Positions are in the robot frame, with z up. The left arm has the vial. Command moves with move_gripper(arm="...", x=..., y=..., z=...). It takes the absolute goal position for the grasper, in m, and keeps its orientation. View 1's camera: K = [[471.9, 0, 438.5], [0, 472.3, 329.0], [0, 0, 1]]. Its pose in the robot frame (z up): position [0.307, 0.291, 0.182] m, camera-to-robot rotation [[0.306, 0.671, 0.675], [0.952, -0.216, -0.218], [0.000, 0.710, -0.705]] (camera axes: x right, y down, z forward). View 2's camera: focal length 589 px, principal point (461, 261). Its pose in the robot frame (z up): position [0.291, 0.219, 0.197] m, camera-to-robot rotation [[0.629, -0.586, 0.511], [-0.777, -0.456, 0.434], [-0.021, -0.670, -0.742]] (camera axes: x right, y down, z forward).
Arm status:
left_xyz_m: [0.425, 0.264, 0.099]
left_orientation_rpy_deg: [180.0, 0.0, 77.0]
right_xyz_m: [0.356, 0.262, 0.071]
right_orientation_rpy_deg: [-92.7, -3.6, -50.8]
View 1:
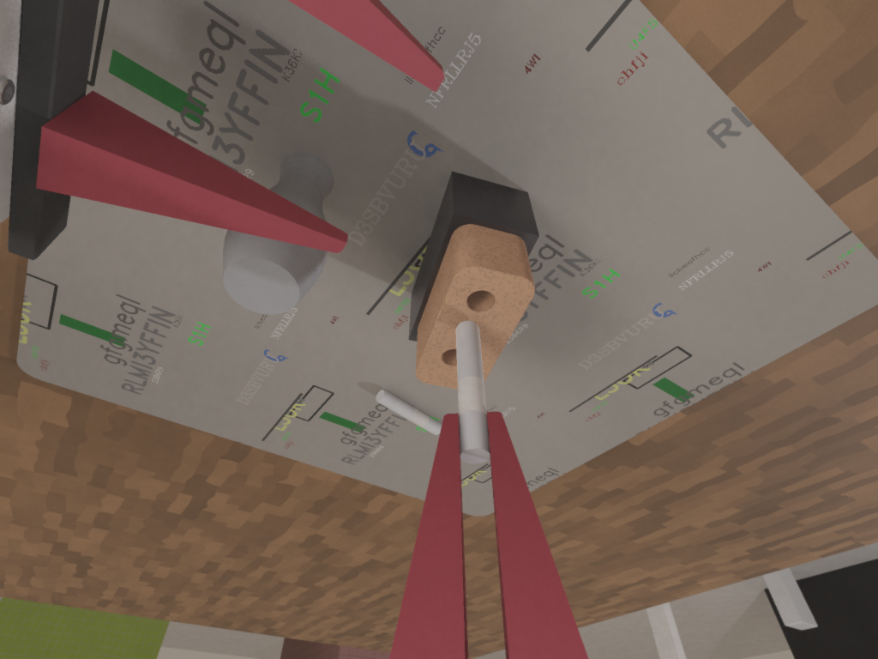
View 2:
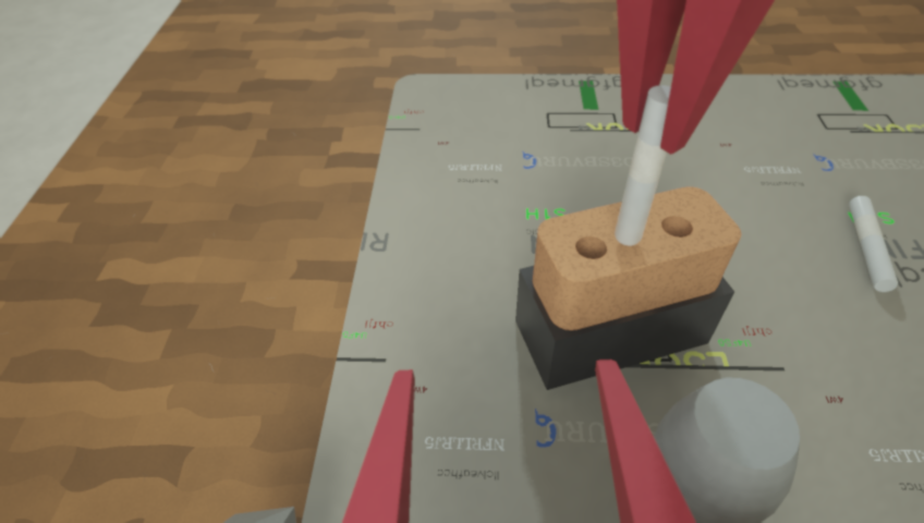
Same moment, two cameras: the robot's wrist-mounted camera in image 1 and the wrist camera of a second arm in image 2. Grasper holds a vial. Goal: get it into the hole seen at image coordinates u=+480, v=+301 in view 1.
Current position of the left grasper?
[0.425, 0.264, 0.099]
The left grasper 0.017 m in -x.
move_gripper(arm="left", x=0.408, y=0.264, z=0.099)
